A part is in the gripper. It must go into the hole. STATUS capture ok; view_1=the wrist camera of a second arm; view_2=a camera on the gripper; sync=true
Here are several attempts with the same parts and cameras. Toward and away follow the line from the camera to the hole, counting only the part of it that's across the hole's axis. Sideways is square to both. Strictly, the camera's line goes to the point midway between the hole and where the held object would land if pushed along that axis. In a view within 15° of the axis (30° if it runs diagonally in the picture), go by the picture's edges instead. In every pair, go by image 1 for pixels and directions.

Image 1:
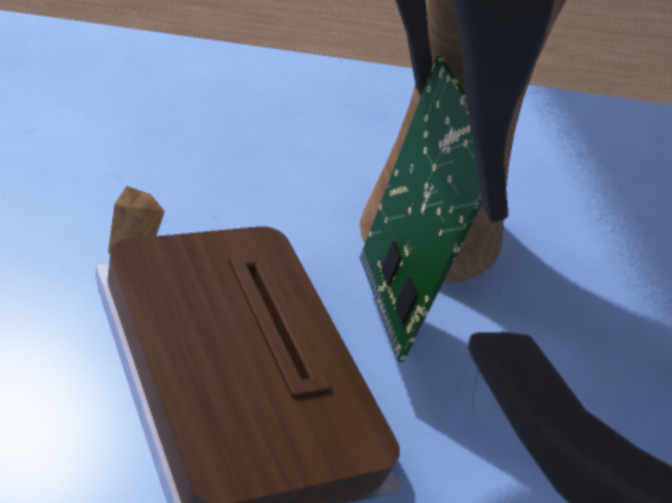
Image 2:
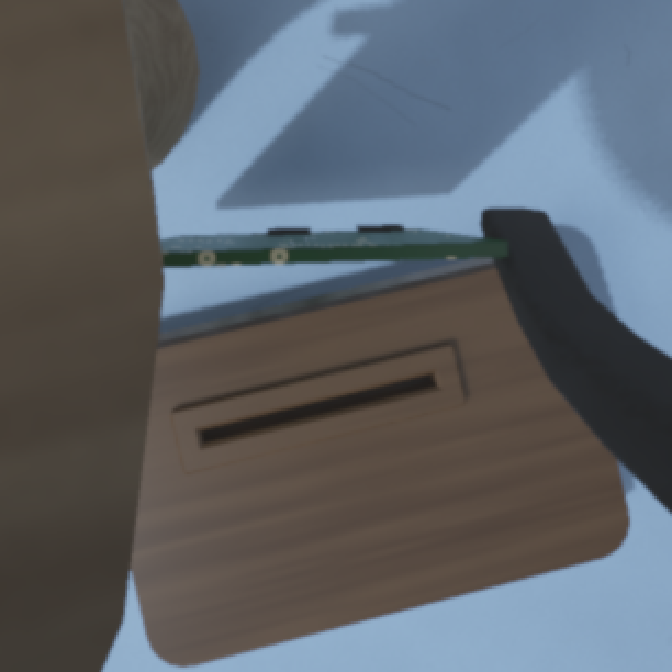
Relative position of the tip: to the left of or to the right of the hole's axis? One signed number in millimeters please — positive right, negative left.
25.0

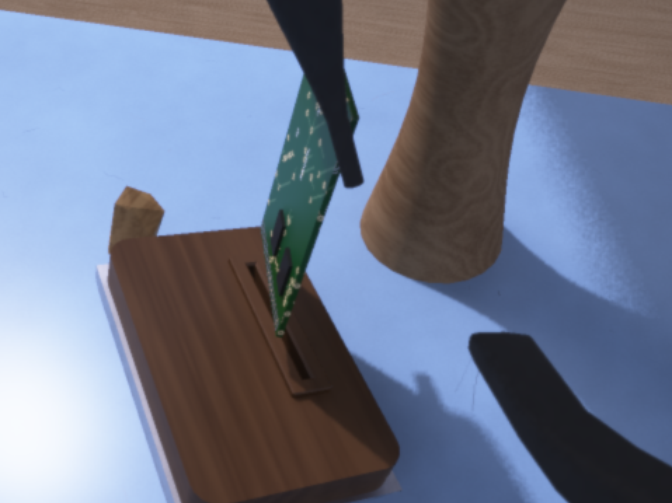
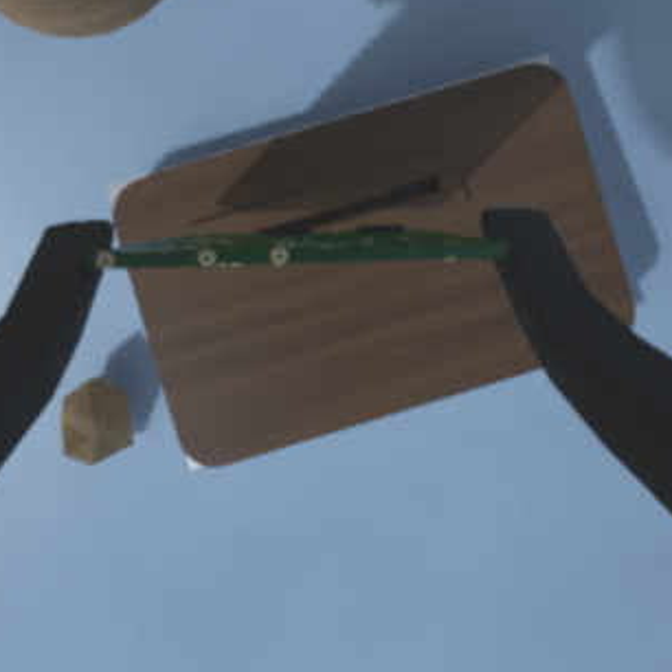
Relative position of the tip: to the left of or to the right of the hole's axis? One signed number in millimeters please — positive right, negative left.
-5.1

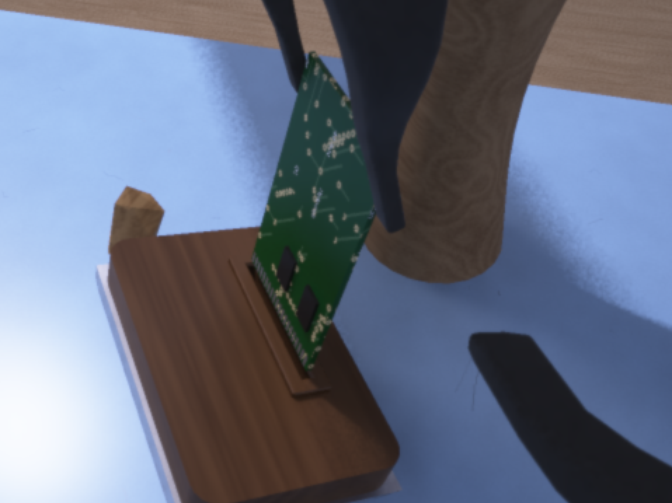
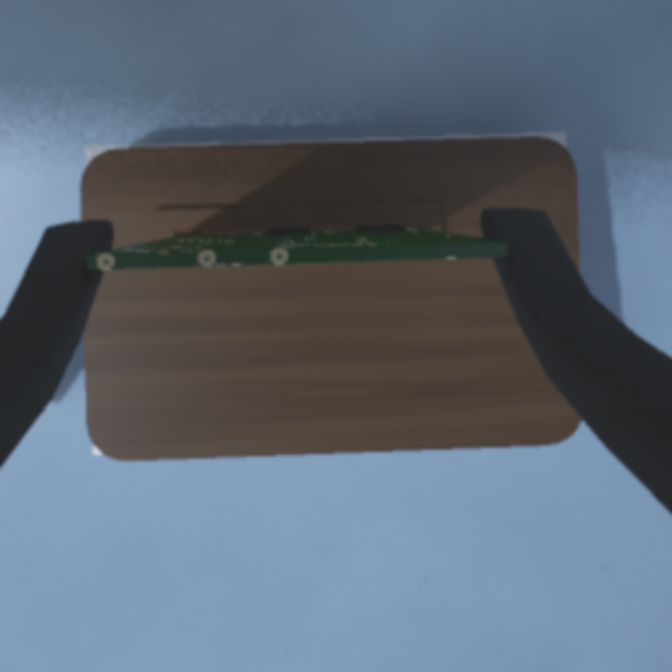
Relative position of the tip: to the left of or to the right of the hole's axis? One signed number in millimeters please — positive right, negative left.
0.0

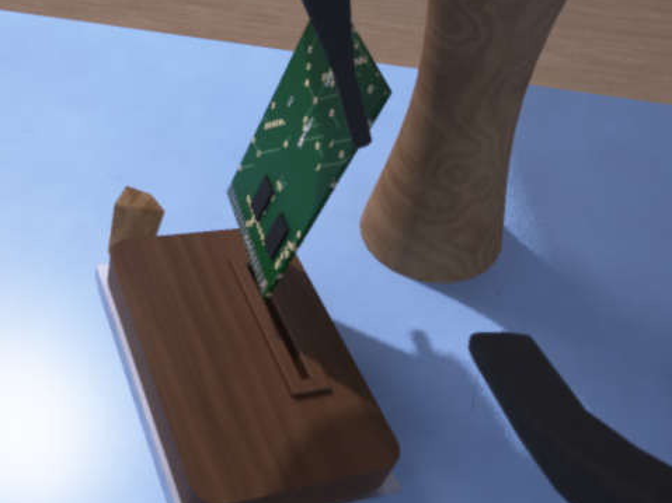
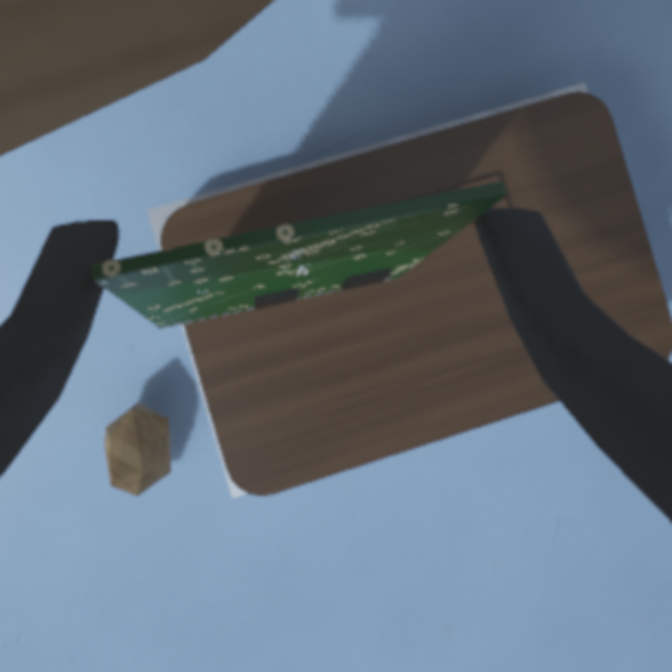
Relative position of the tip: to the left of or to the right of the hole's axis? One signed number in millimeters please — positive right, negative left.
-14.2

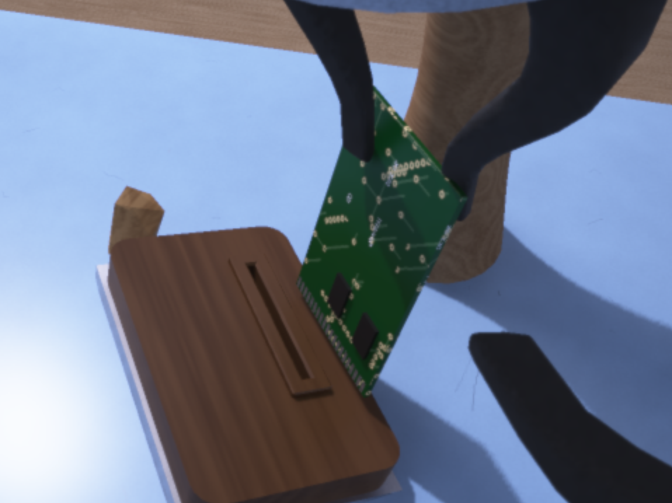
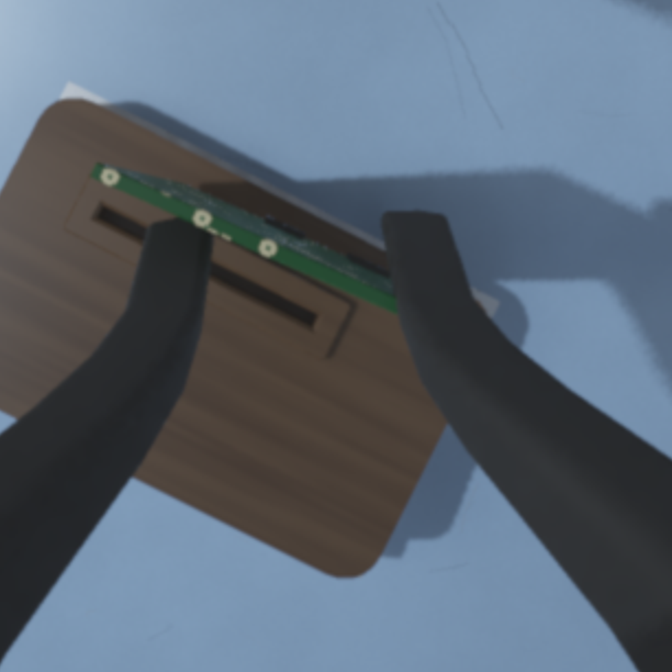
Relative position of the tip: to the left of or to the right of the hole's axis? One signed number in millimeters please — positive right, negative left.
15.2

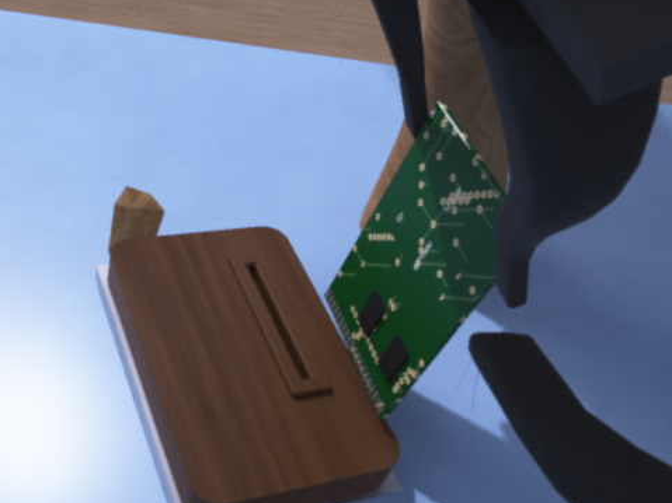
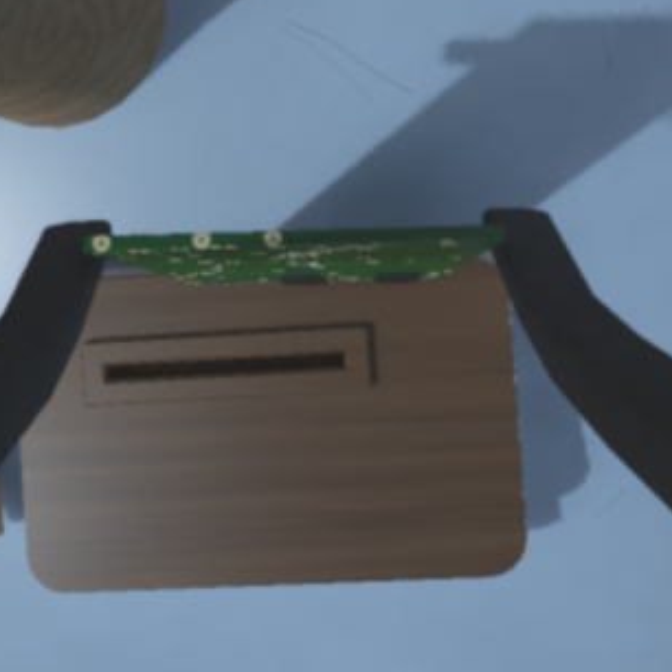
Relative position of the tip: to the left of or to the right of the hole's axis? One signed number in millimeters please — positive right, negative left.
22.3
